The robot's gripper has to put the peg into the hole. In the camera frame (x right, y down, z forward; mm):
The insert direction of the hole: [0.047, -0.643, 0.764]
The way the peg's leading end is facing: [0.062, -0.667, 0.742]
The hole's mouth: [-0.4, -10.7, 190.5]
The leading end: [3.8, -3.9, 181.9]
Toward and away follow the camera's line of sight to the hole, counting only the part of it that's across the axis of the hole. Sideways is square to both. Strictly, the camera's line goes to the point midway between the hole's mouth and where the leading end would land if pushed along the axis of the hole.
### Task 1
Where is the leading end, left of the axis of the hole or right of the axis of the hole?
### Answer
right
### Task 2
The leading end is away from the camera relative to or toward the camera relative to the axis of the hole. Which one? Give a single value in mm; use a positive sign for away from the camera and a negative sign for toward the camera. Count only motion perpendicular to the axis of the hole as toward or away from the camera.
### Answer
-0.6
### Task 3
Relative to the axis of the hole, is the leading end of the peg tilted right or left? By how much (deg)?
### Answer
right, 1 degree
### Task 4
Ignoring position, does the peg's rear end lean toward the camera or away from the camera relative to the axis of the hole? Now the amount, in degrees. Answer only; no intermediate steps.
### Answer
away, 2 degrees
